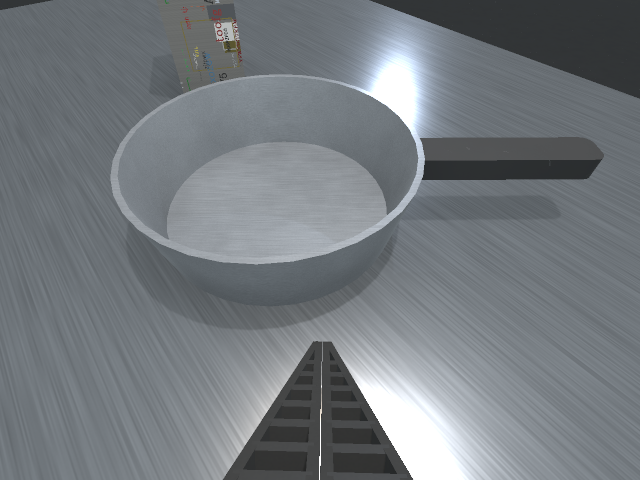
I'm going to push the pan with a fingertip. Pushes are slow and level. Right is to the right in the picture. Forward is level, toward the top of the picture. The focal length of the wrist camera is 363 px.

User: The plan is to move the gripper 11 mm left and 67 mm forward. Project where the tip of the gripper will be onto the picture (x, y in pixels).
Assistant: (301, 228)

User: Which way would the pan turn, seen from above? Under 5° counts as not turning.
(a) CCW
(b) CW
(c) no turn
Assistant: c
